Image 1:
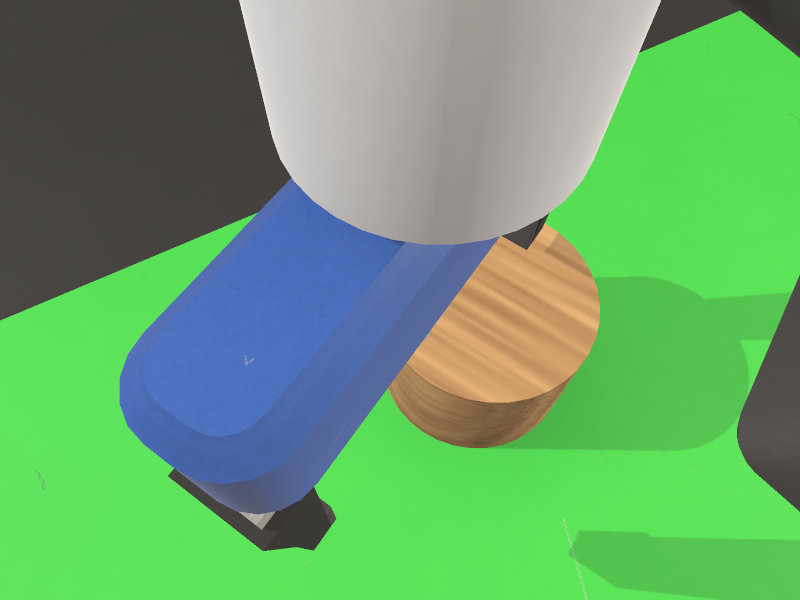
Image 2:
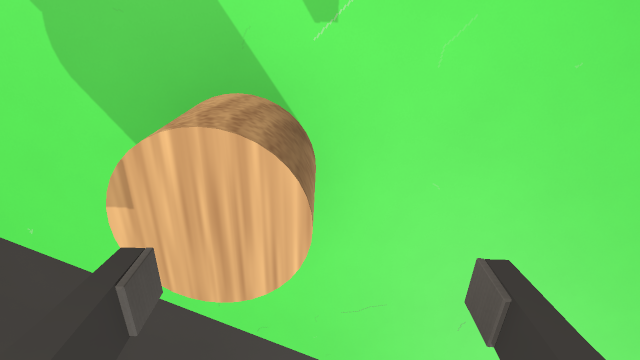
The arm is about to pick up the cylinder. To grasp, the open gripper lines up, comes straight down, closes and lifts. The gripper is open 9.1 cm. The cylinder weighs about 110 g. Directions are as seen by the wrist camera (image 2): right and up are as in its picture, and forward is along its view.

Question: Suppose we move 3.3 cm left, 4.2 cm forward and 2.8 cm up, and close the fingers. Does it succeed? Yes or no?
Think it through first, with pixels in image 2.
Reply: Open fingertips: [128, 176] and [345, 183]
Their height above the table: 1.9 cm
Way in: clear.
The fingers overlap it by 3.3 cm from their tips.
Width at the pads: 6.7 cm
Once gripped, the pads press on it head-on.
Weight: about 110 g
Center of mass: [230, 190], 0.2 cm horizontally from the middle of where it's gripped
The pads can hold that.
Answer: Yes
